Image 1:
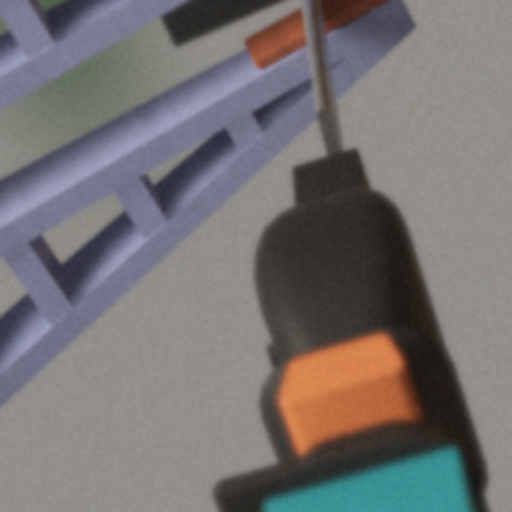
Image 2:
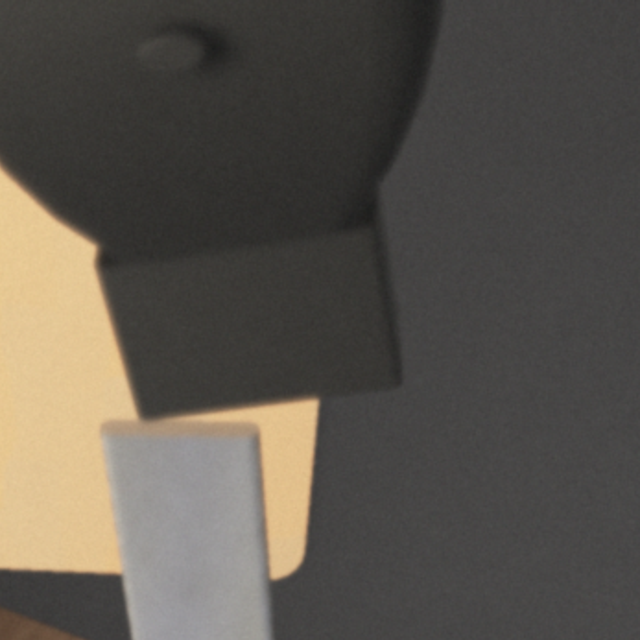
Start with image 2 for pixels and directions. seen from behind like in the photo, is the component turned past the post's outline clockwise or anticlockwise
anticlockwise
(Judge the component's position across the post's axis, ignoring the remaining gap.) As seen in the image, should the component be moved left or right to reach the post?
Left
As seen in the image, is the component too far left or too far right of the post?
Too far right
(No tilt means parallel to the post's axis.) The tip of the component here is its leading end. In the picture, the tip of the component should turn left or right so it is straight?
left
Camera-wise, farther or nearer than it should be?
Nearer
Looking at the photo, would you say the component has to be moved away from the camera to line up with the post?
Yes
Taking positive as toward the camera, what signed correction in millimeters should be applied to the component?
-1 mm
